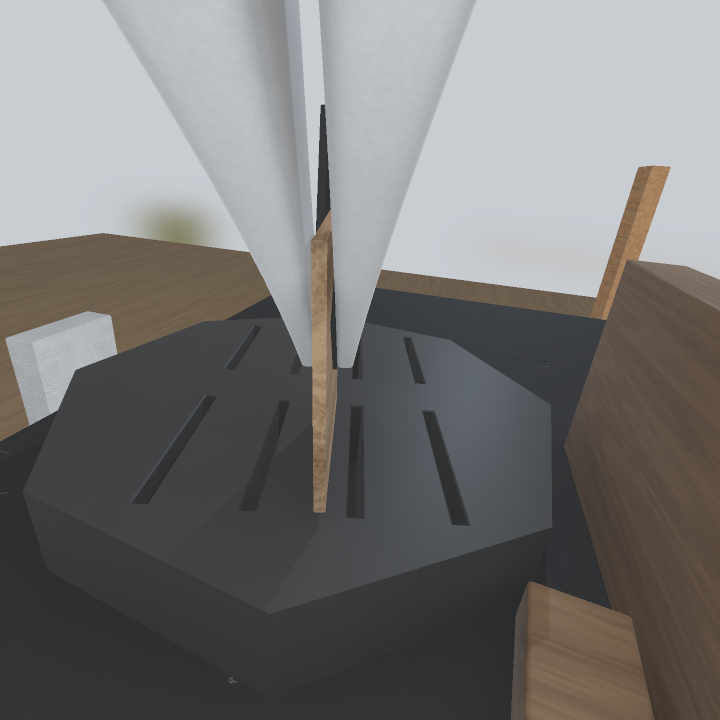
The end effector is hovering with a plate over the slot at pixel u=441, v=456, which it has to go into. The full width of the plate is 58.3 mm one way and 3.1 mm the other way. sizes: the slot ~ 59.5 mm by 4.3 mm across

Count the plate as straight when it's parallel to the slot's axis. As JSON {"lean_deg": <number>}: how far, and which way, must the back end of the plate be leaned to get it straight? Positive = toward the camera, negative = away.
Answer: {"lean_deg": -2}
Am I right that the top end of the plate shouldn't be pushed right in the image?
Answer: No
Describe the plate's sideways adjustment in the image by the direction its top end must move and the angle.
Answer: Right, 2°
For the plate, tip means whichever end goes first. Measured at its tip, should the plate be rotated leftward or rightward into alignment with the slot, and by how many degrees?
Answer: Leftward, 2°
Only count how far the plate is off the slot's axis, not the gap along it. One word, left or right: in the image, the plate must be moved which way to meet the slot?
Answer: right
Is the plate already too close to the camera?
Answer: Yes
